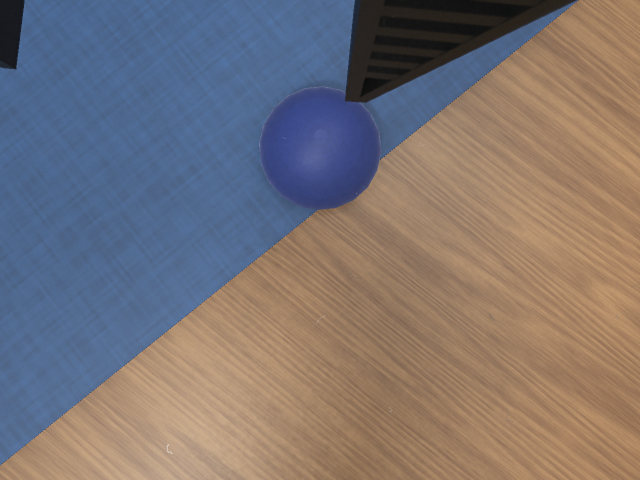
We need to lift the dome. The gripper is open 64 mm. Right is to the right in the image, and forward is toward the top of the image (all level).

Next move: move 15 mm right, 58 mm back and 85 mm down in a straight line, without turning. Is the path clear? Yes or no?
Yes
